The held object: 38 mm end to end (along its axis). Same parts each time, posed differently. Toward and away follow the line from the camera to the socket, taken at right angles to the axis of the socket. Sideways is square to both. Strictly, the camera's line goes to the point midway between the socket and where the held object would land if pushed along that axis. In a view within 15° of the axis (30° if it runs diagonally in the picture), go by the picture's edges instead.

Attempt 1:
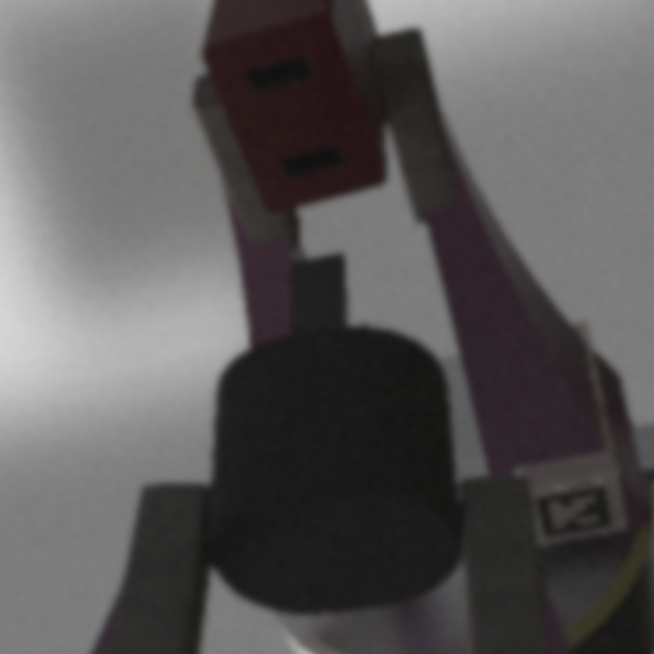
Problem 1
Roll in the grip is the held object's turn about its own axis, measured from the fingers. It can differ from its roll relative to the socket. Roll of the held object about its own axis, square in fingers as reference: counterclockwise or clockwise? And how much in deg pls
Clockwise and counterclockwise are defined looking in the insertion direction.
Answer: Counterclockwise, 11°
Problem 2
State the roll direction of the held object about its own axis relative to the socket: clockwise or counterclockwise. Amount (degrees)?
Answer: Clockwise, 4°
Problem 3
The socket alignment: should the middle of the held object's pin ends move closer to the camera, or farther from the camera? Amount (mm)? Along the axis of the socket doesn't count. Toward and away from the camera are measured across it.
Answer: Closer, 12.2 mm
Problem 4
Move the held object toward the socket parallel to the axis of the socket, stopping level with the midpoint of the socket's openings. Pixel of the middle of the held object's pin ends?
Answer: (336, 205)

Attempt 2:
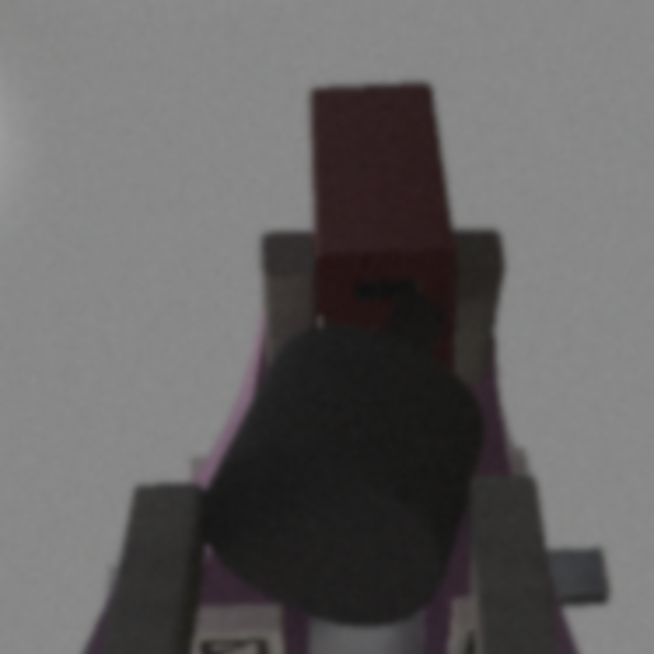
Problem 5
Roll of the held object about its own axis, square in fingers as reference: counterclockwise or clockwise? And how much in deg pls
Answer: Clockwise, 25°
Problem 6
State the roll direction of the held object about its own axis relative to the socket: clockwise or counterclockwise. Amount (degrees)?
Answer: Clockwise, 24°
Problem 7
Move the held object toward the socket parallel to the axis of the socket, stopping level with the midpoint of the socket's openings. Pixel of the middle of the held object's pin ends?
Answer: (402, 326)

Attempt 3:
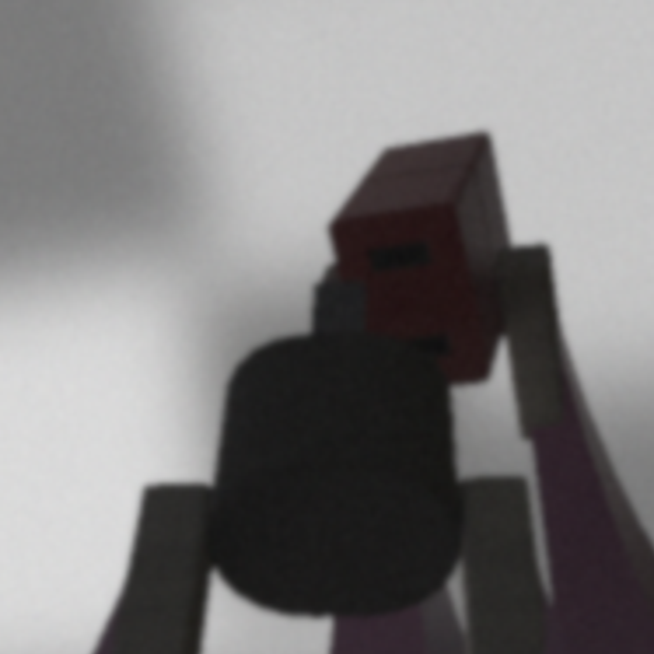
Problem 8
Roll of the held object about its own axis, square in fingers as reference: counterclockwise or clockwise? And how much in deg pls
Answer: 0°
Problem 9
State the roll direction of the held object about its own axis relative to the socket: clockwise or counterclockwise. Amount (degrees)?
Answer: Clockwise, 13°
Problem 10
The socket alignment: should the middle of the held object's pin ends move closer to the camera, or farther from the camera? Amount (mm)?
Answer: Closer, 3.7 mm
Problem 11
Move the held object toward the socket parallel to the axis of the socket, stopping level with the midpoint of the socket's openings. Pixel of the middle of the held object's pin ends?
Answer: (356, 303)

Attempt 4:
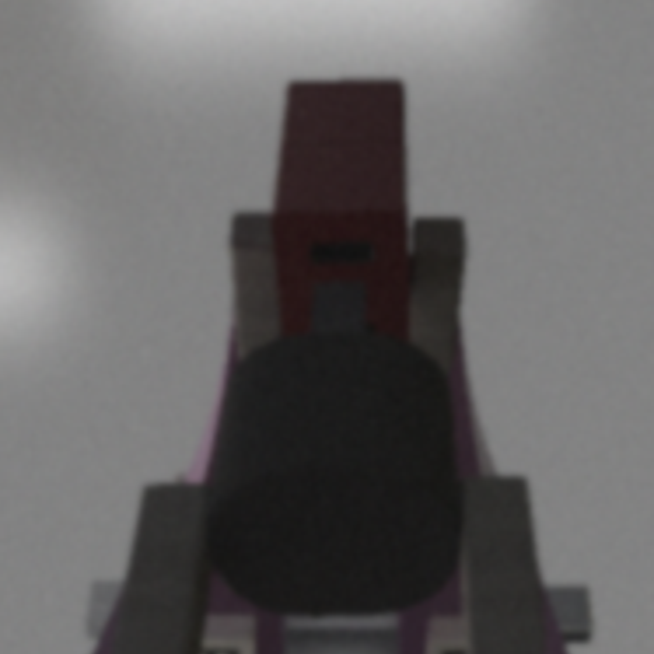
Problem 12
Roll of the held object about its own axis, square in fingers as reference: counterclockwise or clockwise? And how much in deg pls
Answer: 0°
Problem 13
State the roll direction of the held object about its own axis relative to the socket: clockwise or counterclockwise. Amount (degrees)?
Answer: 0°
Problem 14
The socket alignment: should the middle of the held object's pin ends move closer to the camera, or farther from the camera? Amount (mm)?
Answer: 0.0 mm
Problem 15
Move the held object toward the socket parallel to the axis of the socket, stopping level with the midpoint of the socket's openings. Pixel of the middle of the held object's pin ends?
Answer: (343, 294)

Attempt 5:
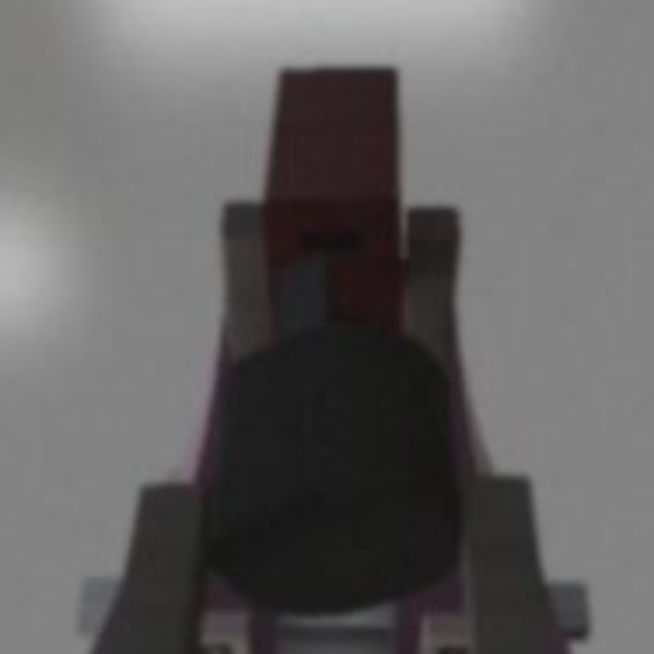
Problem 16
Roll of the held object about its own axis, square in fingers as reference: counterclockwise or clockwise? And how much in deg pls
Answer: Counterclockwise, 27°
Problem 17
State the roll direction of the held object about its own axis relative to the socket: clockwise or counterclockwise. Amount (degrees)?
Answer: Counterclockwise, 27°
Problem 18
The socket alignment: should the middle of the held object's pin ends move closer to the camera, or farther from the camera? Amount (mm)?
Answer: Farther, 2.6 mm
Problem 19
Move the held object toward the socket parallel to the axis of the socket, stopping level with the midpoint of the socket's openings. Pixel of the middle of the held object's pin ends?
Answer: (333, 266)

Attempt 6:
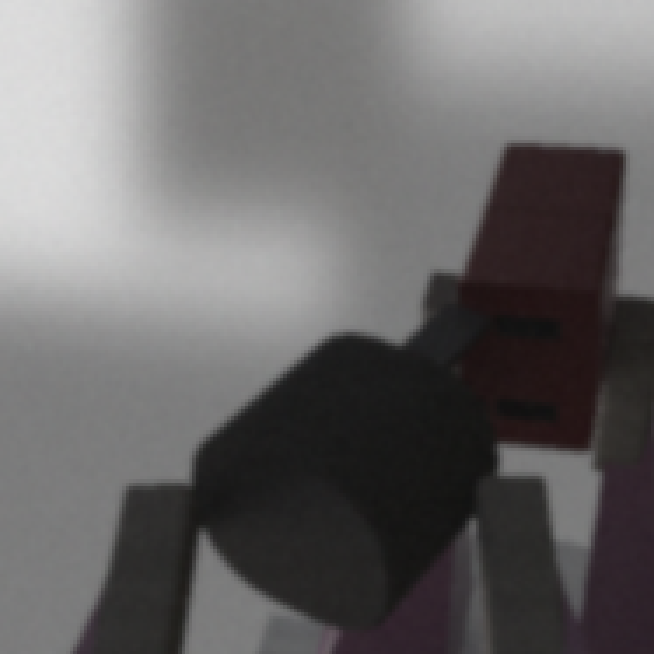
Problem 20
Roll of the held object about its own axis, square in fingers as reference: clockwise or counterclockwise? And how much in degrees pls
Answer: Clockwise, 1°
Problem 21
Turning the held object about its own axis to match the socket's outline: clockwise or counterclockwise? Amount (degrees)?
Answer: Counterclockwise, 2°
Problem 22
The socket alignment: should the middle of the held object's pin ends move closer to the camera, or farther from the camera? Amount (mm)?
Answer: Farther, 0.9 mm
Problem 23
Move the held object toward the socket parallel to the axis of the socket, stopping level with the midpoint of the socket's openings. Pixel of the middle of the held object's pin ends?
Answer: (472, 350)

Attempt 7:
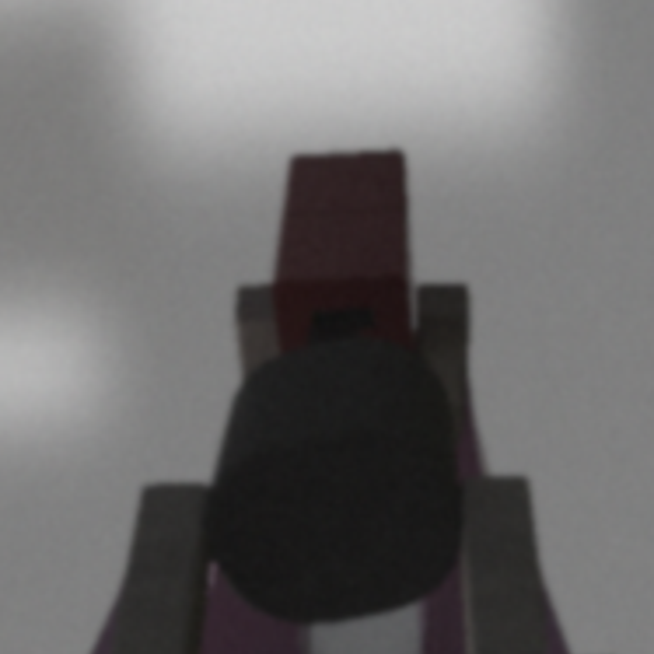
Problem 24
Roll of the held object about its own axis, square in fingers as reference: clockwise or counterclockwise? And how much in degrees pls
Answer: Counterclockwise, 13°
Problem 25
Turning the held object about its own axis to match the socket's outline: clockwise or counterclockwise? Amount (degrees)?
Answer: Clockwise, 11°
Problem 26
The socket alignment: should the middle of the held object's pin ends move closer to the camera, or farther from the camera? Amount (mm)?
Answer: 0.0 mm
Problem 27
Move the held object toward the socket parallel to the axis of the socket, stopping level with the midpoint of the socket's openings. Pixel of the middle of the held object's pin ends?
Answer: (349, 361)

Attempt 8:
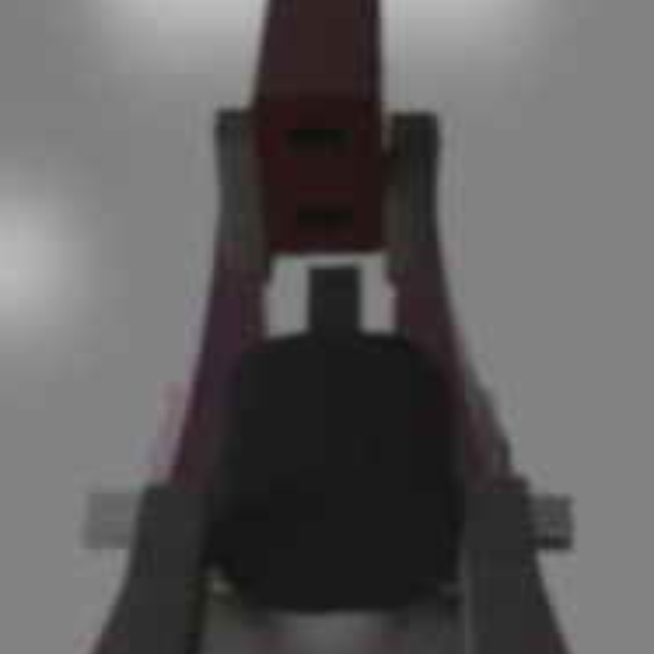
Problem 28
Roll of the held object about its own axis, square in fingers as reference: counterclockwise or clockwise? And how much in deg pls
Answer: 0°
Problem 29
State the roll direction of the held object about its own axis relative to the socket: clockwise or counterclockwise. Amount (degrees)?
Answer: 0°
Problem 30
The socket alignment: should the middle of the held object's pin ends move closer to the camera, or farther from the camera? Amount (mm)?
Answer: Closer, 3.1 mm
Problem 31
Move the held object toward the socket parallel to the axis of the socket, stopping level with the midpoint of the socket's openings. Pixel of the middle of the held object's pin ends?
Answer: (342, 199)
